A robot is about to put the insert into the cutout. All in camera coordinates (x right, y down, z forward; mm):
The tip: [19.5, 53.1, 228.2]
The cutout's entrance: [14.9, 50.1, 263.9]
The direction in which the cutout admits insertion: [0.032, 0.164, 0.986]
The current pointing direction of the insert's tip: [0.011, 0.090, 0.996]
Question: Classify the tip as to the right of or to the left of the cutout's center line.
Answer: Right
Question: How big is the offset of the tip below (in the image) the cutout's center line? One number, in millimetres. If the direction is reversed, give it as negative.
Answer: 8.7
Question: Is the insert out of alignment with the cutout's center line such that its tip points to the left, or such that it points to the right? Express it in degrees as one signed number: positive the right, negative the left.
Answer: -1
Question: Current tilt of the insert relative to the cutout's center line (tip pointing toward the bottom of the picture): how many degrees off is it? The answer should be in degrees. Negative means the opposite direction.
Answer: -4
